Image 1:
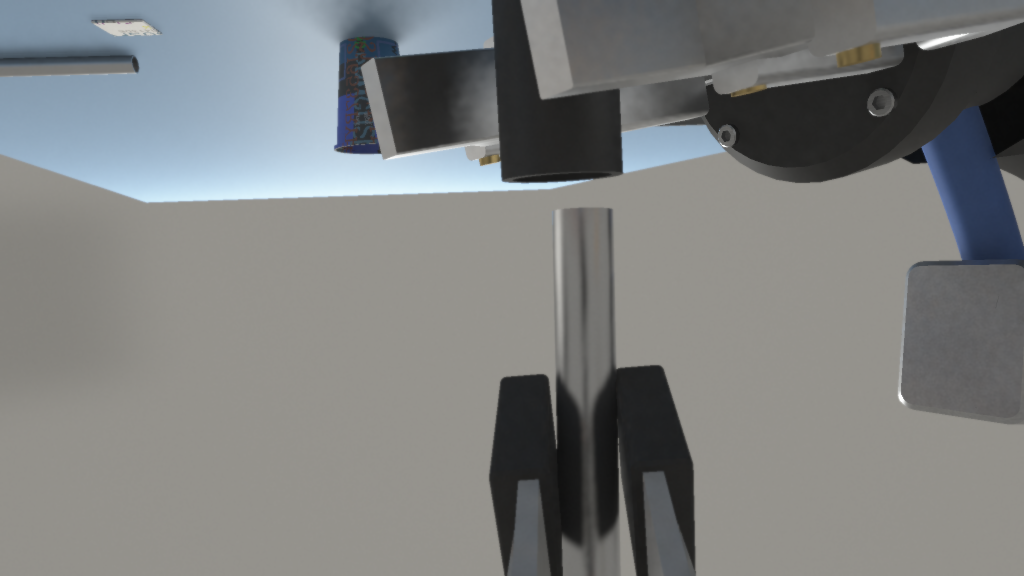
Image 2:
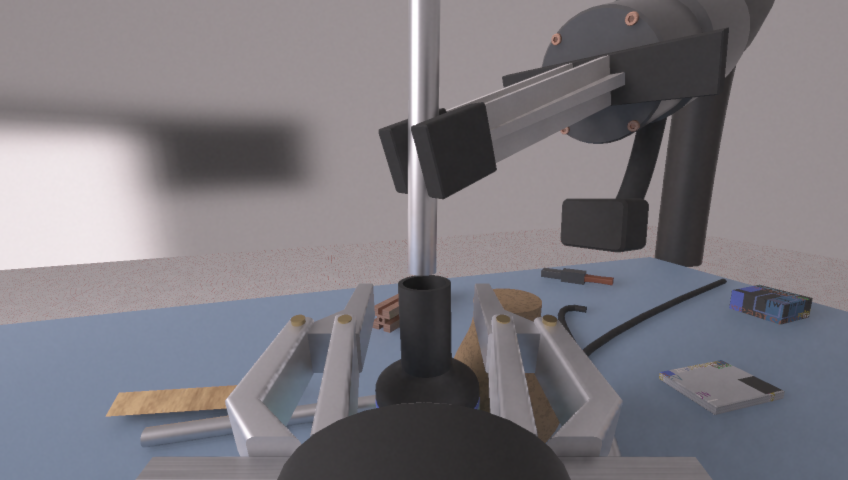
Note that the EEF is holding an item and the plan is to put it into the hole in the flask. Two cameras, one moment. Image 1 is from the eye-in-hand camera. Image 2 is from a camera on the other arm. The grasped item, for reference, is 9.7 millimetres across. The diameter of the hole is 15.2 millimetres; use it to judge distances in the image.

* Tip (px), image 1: (582, 210)
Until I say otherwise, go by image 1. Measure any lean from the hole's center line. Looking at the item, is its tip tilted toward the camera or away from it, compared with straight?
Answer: away
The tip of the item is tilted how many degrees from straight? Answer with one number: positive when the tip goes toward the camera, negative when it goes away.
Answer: -4°
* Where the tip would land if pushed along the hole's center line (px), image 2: (422, 286)
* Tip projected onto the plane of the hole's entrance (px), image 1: (580, 178)
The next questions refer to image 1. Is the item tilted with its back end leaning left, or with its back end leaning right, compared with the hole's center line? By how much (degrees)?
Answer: 2° left
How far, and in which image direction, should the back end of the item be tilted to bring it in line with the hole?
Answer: 2° to the right
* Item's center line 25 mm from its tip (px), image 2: (422, 197)
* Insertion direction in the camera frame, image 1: [-0.05, -1.00, -0.07]
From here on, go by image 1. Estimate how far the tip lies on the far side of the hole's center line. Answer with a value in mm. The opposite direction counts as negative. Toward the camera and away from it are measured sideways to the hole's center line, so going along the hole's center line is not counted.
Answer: 3.2
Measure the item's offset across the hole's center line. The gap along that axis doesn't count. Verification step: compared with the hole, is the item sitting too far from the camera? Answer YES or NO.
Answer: YES
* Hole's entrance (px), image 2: (424, 282)
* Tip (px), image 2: (421, 272)
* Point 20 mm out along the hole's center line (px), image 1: (568, 307)
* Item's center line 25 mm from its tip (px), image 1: (585, 368)
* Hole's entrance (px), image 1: (561, 177)
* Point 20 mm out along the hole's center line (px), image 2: (422, 226)
